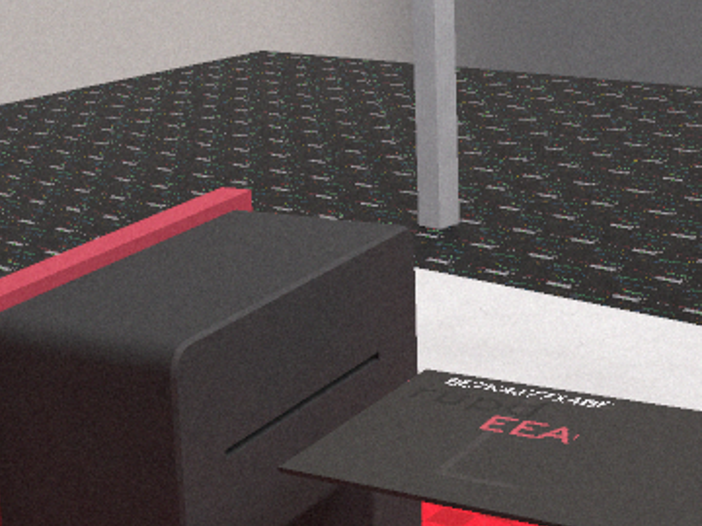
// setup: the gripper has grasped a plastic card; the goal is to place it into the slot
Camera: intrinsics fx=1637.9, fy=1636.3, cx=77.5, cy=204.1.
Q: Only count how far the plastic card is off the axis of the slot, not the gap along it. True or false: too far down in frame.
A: True
